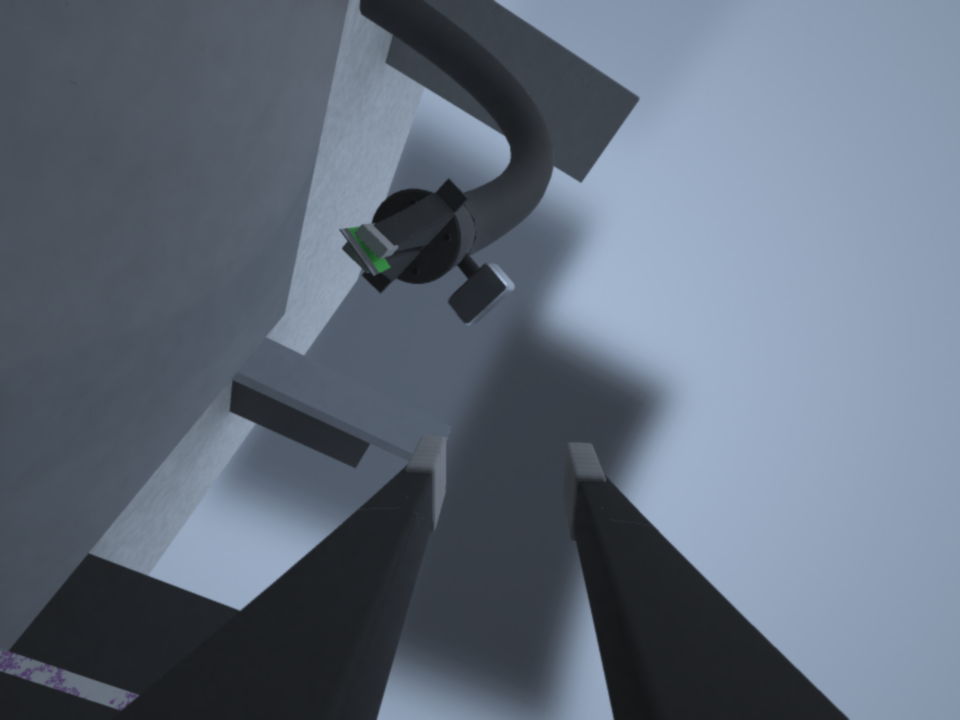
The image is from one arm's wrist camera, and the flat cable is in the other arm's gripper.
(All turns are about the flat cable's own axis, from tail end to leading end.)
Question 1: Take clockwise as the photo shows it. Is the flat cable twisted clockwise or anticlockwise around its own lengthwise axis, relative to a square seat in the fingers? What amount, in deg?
11° clockwise
